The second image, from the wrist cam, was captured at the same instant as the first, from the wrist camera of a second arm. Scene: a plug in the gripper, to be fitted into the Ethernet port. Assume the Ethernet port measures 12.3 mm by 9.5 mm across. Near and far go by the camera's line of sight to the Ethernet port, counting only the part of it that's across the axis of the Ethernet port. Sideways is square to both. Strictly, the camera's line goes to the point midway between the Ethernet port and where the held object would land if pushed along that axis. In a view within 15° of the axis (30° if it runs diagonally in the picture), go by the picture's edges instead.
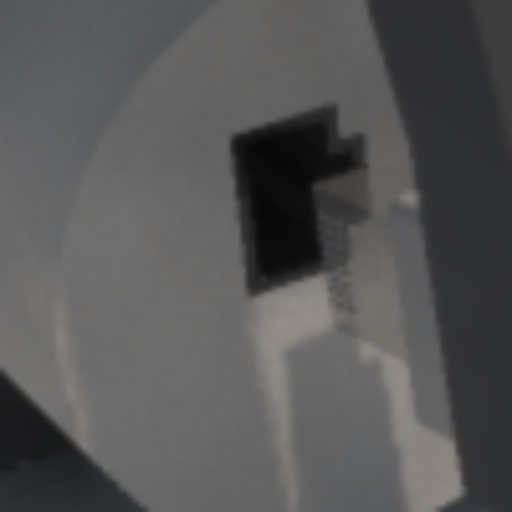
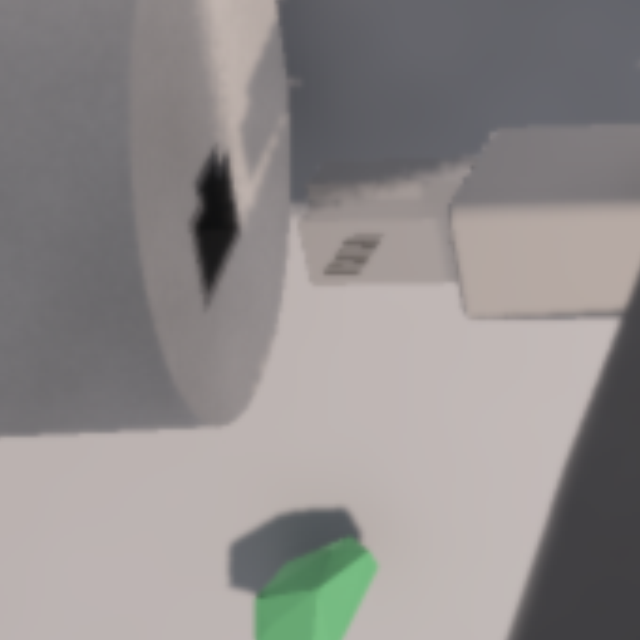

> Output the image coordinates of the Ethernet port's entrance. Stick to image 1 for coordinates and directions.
(291, 201)

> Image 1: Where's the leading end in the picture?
(357, 244)

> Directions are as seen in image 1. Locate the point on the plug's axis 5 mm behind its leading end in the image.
(391, 259)

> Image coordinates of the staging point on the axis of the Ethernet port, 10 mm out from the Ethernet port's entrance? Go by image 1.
(353, 252)

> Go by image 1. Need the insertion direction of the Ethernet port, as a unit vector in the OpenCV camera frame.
[-0.55, -0.51, 0.66]

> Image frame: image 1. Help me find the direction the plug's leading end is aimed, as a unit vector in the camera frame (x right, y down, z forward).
[-0.60, -0.35, 0.72]

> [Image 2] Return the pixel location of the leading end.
(324, 224)

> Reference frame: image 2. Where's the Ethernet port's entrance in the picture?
(216, 228)

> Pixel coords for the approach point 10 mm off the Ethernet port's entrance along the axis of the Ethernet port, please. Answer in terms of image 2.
(324, 223)

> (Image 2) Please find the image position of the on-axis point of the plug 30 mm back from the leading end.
(637, 217)

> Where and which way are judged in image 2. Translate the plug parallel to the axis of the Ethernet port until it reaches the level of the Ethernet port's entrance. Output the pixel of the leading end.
(214, 228)

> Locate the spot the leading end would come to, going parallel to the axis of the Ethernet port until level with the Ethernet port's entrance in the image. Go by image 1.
(294, 192)

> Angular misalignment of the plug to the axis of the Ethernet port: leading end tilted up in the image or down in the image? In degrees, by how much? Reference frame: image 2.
up, 1°

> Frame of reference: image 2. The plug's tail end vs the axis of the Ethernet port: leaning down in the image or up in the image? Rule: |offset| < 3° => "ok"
ok

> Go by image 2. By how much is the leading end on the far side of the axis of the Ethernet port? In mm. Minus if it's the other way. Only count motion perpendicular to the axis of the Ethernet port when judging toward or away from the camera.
-1

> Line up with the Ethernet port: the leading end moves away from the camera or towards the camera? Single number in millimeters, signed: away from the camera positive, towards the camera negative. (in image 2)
1

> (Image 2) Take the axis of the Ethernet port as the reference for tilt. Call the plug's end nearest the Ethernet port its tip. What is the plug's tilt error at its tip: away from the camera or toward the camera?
The tip is off by 10° away from the camera.

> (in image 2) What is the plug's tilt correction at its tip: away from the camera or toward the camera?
The tip needs 10° toward the camera.
